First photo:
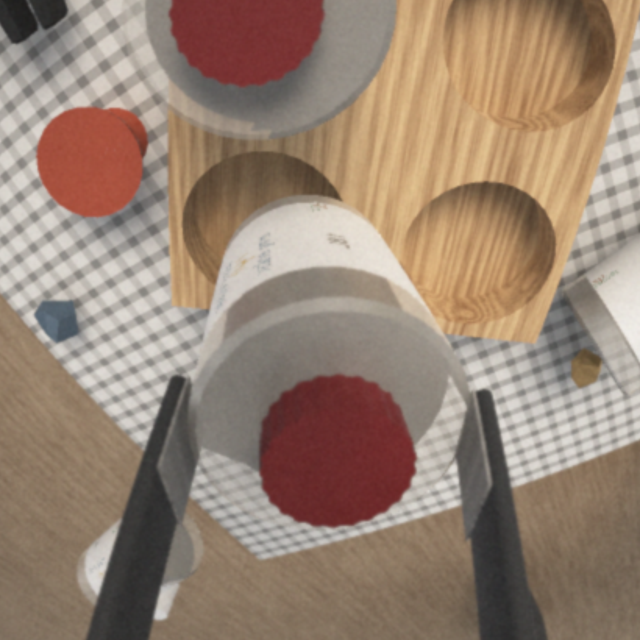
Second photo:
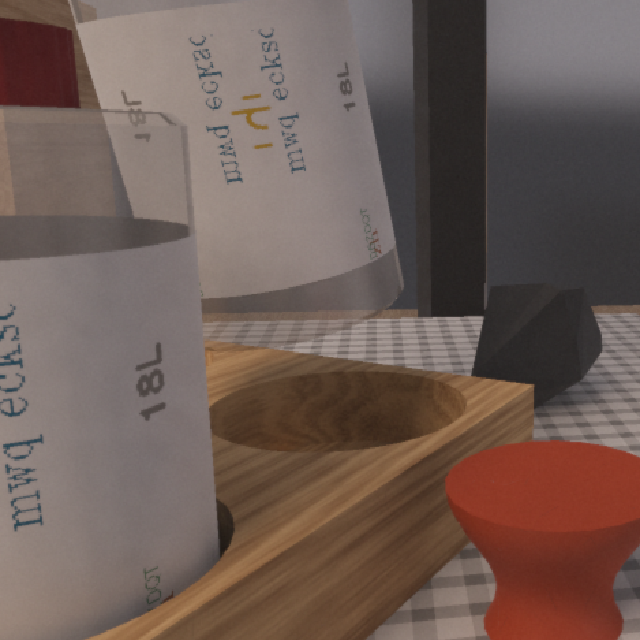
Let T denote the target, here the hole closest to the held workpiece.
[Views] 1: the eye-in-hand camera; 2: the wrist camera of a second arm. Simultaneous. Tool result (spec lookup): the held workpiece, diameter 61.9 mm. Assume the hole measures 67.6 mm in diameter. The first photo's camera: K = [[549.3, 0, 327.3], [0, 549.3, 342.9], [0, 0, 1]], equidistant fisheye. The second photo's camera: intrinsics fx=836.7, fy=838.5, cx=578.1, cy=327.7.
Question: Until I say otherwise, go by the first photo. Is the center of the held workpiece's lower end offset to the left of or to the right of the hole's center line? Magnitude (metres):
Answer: right, 0.0187 m

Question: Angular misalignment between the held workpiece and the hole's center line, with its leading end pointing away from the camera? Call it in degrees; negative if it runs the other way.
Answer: 10

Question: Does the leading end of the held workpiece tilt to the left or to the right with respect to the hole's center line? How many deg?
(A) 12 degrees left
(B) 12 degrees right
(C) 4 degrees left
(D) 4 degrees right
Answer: C

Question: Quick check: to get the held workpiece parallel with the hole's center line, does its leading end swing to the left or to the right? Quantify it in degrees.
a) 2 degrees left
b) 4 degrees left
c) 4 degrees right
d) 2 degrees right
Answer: c

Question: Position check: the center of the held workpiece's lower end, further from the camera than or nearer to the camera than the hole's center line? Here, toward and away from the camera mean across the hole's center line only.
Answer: further
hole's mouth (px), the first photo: [264, 231]
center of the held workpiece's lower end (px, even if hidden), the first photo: [305, 275]
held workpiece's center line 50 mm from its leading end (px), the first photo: [316, 336]
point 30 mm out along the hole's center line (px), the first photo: [254, 267]
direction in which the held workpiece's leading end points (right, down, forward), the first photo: [-0.09, -0.46, 0.88]
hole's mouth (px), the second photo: [340, 405]
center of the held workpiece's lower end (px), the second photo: [292, 310]
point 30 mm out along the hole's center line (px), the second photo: [336, 296]
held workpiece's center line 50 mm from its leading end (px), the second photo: [247, 126]
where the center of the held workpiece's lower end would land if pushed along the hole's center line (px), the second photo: [296, 391]
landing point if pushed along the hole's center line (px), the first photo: [308, 247]

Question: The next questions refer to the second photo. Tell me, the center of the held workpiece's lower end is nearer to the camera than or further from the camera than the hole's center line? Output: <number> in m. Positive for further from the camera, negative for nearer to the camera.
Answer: 0.0153

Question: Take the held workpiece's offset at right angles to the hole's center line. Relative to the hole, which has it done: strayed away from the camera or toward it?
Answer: away

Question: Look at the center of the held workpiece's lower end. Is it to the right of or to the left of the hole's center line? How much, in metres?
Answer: left, 0.0113 m
